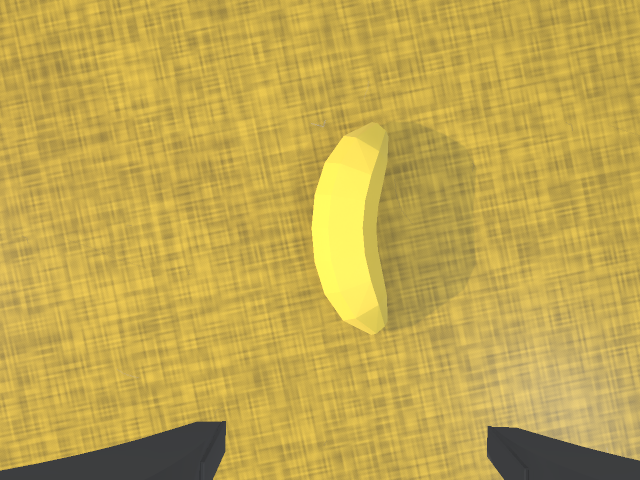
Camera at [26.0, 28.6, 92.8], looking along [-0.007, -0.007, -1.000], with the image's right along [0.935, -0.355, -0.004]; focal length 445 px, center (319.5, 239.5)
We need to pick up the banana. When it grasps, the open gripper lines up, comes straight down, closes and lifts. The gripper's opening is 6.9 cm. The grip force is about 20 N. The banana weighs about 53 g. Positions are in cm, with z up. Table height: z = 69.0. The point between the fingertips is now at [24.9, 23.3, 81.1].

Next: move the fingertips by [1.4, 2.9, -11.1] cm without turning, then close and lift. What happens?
It's held firmly, and lifts cleanly.
